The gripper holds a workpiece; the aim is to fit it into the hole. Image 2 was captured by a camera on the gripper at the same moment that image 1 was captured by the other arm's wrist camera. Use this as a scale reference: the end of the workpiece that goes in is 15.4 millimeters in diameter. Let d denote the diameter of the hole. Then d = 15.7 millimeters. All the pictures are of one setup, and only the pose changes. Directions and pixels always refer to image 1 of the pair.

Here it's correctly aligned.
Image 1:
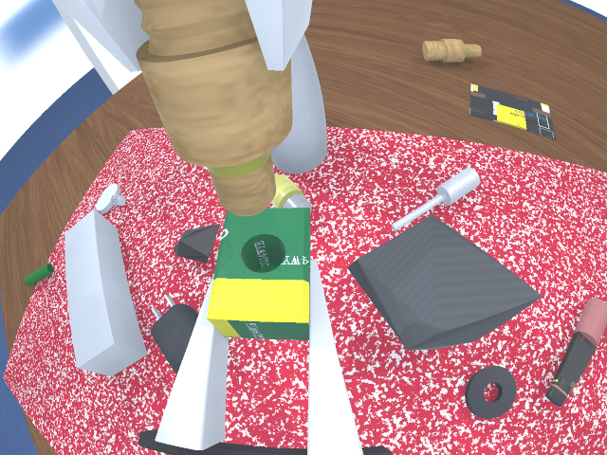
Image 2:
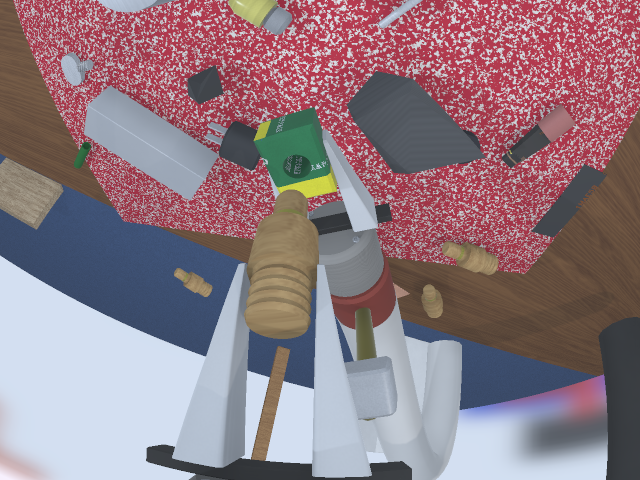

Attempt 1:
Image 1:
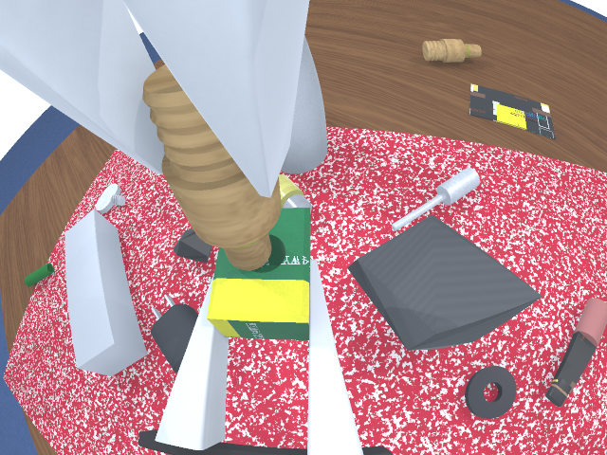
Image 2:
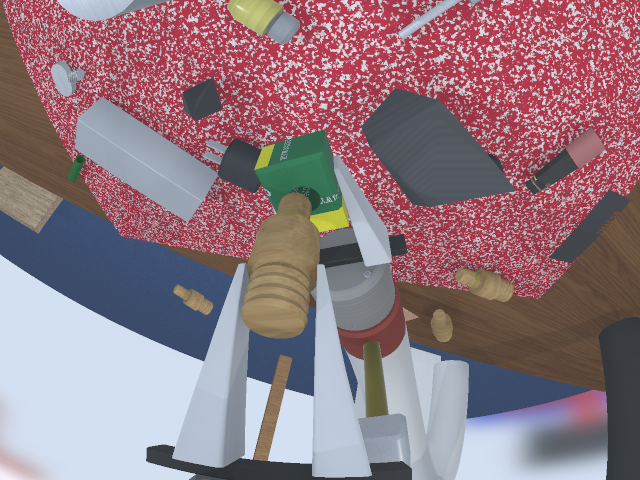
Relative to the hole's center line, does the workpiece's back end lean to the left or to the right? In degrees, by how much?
0.1 degrees left
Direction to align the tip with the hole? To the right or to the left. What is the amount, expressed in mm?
4 mm right
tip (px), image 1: (250, 253)
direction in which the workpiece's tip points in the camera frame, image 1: [0.04, 0.61, 0.79]
